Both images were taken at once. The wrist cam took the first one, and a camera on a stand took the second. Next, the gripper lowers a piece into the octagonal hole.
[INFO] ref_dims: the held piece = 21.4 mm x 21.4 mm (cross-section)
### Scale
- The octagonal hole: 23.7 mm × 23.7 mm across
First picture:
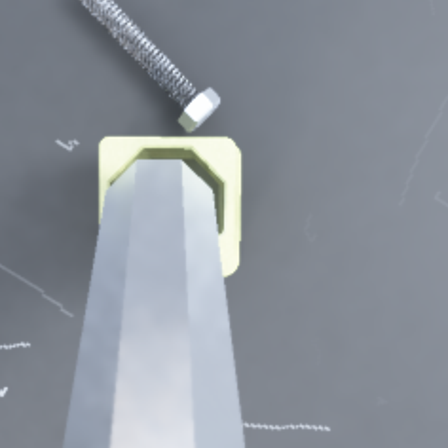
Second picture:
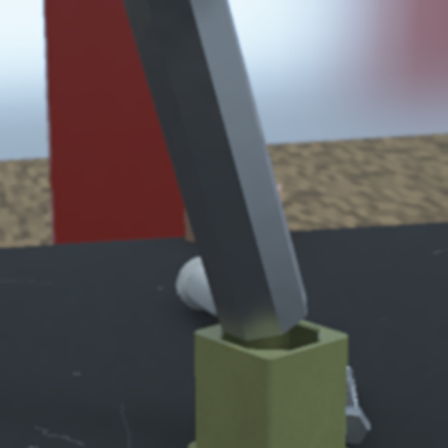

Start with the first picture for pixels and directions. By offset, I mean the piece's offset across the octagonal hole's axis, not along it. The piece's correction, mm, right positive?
1 mm
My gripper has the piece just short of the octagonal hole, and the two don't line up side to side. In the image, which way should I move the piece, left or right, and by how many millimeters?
Right, 1 mm
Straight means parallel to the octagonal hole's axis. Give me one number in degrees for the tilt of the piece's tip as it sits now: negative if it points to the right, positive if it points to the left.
+3°
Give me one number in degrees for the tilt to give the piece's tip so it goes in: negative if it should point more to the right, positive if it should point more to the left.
-3°
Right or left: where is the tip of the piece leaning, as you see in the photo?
left
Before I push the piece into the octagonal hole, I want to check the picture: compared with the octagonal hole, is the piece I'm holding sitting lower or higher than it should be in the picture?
lower
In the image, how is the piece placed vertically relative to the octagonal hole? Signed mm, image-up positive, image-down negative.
-1 mm
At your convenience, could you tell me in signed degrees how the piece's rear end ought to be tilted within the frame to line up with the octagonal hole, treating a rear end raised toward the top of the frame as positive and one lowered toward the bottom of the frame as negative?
+21°
